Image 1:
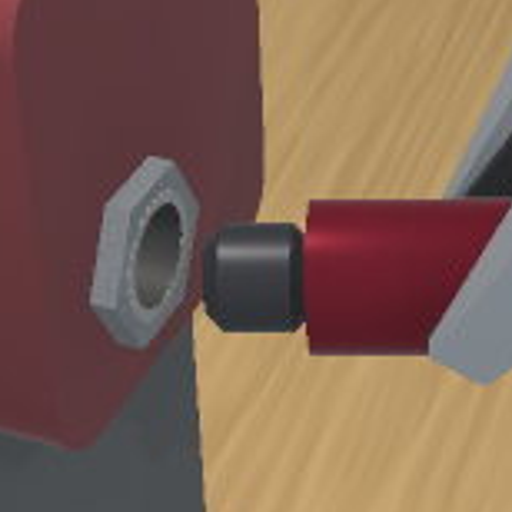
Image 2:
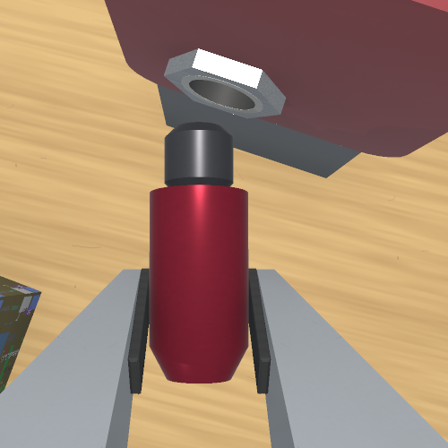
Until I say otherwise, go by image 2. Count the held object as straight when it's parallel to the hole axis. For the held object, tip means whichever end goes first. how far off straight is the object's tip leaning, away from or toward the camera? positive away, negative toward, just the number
+3.0°
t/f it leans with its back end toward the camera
true
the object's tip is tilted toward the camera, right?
no
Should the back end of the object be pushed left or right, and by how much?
Left, 18.3°
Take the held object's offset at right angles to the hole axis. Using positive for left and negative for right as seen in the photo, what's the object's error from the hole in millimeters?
+2.4 mm
